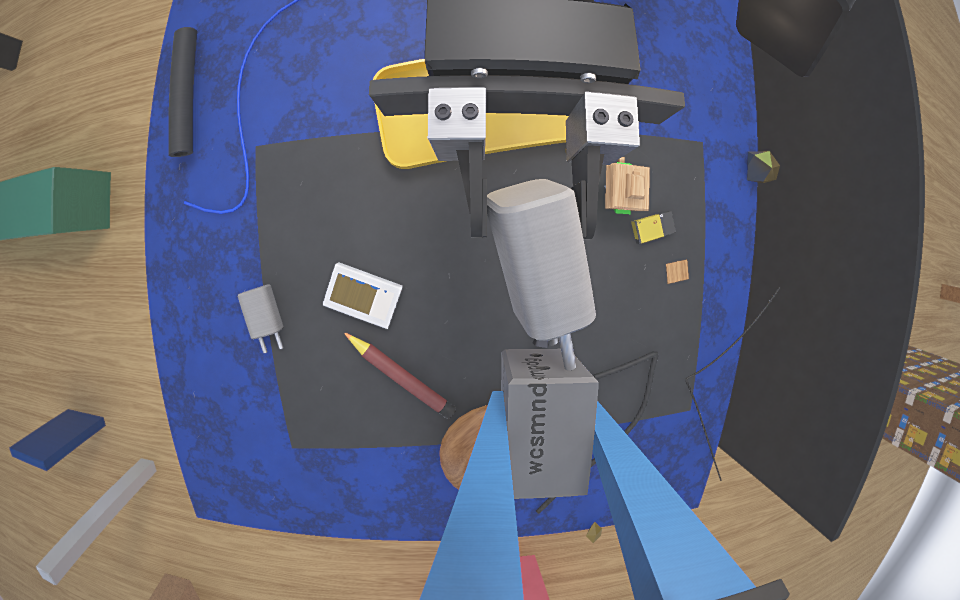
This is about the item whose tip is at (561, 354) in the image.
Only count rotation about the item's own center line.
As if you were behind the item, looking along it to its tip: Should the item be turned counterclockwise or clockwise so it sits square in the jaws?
clockwise

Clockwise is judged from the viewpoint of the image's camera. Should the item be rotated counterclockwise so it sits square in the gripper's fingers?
no

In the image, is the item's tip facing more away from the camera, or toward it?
away
